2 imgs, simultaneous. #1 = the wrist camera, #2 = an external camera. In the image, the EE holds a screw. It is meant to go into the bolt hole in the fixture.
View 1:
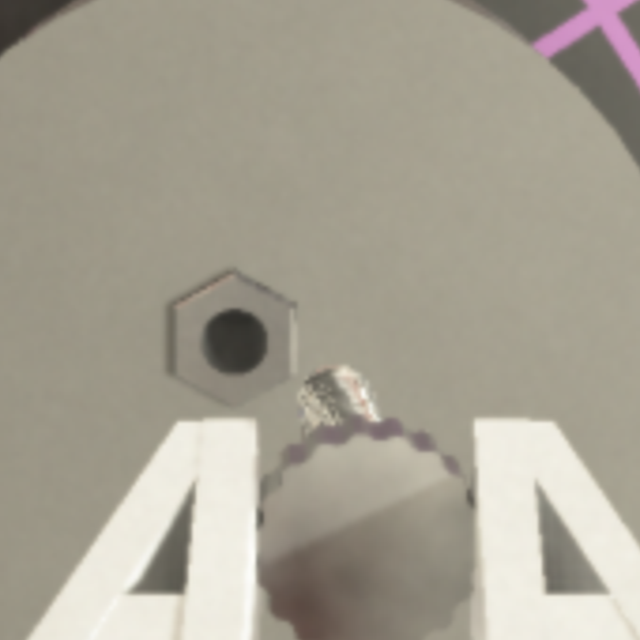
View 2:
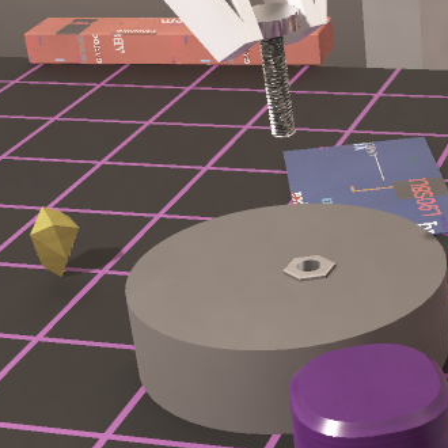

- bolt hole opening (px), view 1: [234, 342]
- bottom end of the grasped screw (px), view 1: [335, 400]
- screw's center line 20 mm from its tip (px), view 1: [355, 488]
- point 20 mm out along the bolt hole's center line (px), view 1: [227, 404]
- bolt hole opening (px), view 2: [309, 265]
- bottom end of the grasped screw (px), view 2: [283, 133]
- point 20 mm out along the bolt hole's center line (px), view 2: [302, 197]
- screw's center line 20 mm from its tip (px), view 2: [273, 56]
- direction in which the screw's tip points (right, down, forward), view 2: [0.08, 0.86, 0.50]
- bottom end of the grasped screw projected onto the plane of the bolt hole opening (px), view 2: [299, 286]
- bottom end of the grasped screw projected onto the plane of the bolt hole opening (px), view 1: [325, 269]
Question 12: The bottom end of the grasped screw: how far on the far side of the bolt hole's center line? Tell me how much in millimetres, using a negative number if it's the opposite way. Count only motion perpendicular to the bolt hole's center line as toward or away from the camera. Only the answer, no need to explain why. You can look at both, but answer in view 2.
-11.3
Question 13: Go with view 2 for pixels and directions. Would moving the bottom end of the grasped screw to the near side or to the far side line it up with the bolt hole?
far side
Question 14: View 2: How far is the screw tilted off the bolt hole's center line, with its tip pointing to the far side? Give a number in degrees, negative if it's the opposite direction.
+2
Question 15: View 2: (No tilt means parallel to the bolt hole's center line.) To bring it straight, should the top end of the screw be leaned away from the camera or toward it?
Lean it 2 degrees away from the camera.
